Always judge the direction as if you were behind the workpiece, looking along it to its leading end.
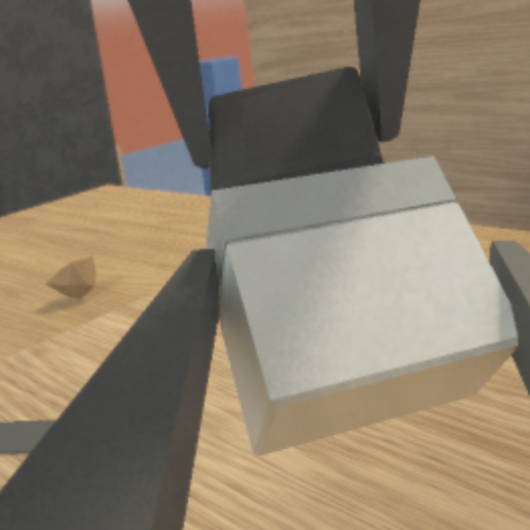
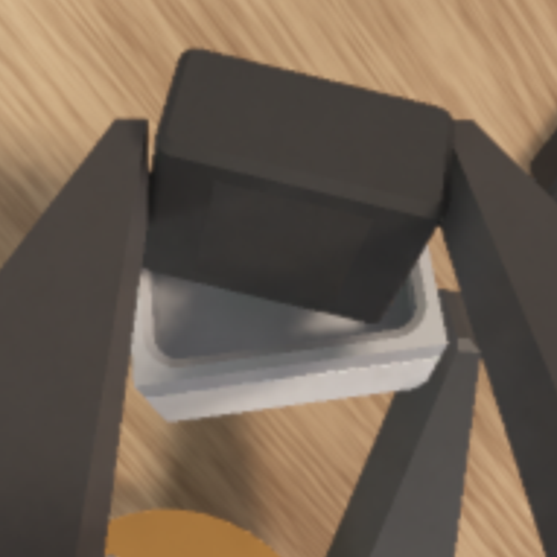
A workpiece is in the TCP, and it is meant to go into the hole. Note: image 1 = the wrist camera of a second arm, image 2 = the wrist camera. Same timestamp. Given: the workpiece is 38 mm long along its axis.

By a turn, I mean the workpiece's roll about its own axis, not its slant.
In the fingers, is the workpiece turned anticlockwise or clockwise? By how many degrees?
clockwise, 11°

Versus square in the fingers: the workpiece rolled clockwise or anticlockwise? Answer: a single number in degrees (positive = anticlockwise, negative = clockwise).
-11
